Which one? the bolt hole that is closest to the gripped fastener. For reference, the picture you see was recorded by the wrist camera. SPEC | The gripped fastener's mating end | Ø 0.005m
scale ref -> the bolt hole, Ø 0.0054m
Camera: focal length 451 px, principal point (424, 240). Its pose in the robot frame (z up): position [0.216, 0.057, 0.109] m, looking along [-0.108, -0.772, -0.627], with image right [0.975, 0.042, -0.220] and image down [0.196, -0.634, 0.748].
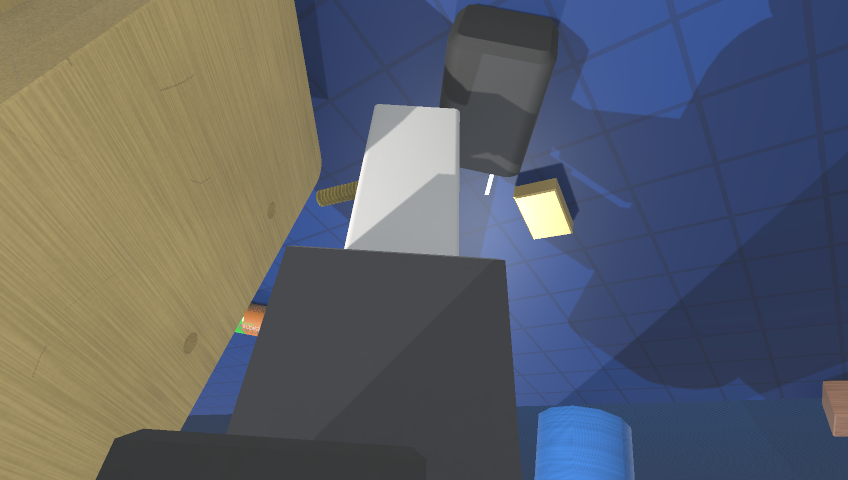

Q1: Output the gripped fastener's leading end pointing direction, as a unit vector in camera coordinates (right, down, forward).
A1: [-0.92, 0.17, 0.36]

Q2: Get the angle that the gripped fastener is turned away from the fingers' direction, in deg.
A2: 87°

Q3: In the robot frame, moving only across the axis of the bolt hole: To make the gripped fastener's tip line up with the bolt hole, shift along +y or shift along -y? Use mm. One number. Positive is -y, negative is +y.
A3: +10.1

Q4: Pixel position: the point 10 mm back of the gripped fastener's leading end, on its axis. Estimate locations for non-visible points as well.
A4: (350, 191)

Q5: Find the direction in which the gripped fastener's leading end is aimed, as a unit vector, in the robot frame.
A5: [-0.90, -0.43, 0.10]

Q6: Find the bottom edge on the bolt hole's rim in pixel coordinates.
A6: (269, 218)

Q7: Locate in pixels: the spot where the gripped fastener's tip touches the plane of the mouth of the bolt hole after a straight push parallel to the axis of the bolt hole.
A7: (263, 187)

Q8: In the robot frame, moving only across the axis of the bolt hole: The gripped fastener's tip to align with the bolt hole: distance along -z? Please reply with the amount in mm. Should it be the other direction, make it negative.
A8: +0.2

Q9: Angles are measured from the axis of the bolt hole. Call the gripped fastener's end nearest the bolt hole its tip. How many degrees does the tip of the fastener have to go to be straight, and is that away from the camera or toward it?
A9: 16°, toward the camera

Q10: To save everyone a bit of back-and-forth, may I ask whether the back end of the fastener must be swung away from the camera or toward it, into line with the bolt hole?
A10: Away

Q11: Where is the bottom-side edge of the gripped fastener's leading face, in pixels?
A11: (321, 206)

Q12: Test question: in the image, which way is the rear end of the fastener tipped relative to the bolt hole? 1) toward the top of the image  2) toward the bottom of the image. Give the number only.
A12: 1

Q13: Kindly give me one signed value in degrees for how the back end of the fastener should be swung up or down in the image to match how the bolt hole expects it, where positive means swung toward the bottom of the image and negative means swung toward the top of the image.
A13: +21°

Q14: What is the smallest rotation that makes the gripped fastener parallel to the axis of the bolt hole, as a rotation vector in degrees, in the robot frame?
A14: [0, -6, -25]

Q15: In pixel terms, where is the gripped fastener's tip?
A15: (320, 198)

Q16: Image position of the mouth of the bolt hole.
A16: (271, 210)

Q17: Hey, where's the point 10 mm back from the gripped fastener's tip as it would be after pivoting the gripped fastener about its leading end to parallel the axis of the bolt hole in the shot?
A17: (353, 205)

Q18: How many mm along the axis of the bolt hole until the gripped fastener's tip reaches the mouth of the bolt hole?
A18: 17.6 mm

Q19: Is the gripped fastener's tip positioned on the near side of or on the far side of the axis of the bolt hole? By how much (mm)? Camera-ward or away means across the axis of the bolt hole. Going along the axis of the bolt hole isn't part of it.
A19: near side, 7.9 mm

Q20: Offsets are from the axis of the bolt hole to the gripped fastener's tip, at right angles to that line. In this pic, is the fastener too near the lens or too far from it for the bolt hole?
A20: Too near
